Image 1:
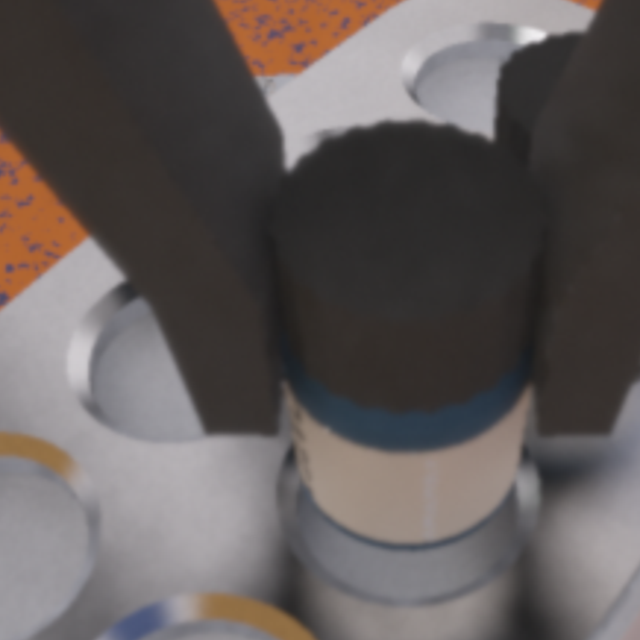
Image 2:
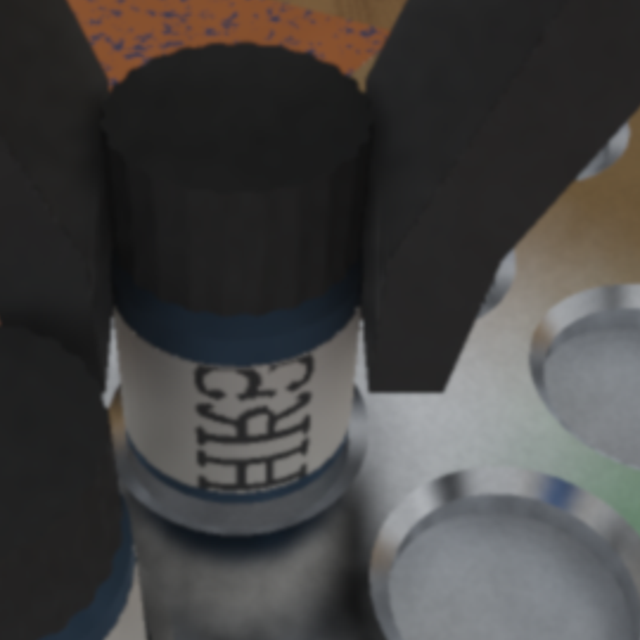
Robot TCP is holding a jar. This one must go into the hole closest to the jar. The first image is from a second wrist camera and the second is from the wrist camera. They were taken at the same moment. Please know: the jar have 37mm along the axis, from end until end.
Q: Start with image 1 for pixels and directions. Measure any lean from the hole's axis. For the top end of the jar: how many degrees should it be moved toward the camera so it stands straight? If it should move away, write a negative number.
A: -3°

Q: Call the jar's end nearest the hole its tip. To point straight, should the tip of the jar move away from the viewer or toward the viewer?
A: toward

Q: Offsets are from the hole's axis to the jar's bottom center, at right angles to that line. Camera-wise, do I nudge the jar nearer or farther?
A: nearer

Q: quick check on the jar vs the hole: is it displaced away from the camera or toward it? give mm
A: away from the camera, 2.1 mm
